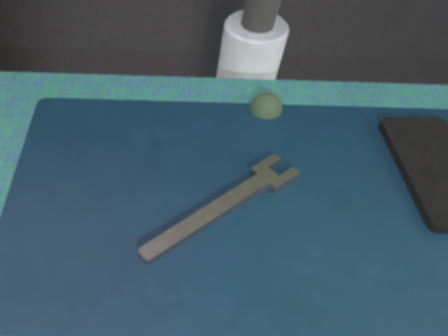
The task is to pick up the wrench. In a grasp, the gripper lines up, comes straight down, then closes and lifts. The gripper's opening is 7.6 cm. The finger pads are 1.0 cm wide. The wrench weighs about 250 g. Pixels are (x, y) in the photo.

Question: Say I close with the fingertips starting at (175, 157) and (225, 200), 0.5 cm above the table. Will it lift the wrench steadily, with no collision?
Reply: No
